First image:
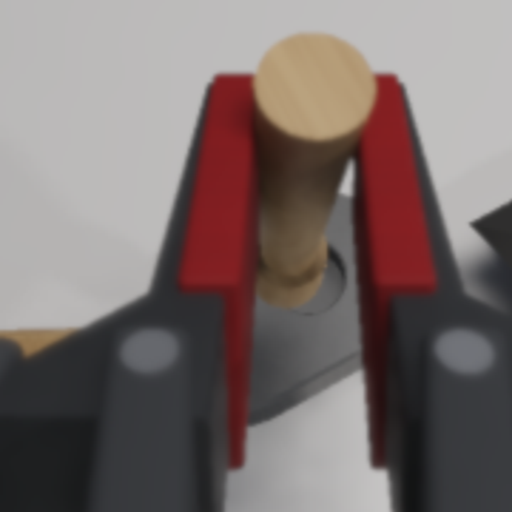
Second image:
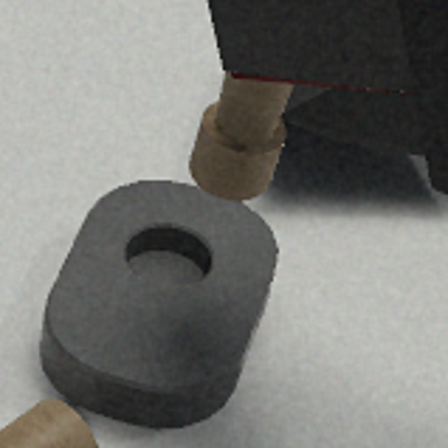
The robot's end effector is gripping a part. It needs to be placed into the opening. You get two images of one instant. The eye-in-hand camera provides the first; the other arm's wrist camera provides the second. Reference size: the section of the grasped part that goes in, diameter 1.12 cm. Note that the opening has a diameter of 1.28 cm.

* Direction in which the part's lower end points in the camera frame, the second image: [-0.10, 0.66, 0.74]
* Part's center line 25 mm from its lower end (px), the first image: (296, 197)
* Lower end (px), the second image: (228, 174)
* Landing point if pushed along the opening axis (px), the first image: (288, 332)
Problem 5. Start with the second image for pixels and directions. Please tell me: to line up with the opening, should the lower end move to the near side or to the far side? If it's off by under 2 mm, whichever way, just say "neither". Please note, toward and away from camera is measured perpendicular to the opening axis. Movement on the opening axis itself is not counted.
Far side
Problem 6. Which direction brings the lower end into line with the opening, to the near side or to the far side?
Far side
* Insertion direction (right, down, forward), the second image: [-0.02, 0.64, 0.77]
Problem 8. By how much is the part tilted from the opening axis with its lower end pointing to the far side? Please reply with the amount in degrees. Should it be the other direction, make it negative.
-3
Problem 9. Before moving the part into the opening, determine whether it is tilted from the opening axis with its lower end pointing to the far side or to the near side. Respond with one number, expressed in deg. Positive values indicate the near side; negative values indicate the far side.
3
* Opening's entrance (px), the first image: (308, 274)
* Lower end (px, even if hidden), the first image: (285, 270)
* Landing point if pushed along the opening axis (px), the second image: (200, 301)
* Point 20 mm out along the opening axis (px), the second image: (188, 152)
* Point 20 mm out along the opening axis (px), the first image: (307, 222)
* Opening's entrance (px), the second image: (168, 254)
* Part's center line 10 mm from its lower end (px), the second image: (247, 116)
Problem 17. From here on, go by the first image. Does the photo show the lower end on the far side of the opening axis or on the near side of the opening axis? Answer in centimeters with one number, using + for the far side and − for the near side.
-0.94
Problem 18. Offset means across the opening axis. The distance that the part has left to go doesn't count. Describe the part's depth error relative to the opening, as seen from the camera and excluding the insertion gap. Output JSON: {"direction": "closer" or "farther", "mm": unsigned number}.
{"direction": "closer", "mm": 9.4}
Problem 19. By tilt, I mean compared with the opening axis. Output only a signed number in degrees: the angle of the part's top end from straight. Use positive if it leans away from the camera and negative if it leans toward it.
-2
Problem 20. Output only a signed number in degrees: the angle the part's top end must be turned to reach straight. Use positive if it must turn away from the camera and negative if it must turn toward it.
2
